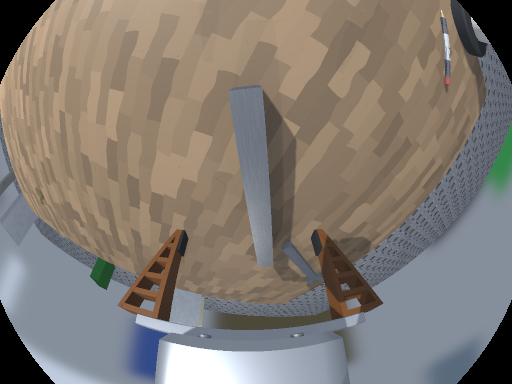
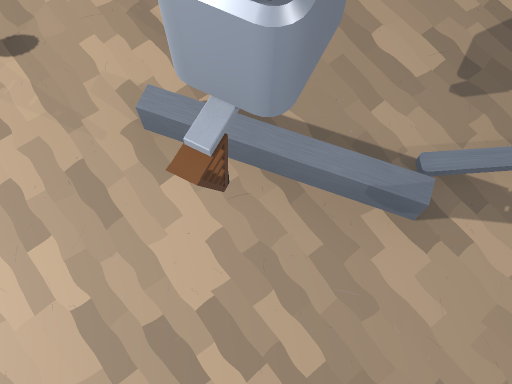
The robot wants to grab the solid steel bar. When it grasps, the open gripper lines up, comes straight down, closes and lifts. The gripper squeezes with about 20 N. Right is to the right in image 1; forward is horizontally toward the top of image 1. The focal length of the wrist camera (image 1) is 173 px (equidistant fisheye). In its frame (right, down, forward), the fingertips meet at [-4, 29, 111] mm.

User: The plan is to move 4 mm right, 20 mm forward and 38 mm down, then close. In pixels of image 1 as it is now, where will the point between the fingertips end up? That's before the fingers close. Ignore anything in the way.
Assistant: [254, 177]

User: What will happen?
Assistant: It swings in the fingers, since they grip too far from its center of mass.
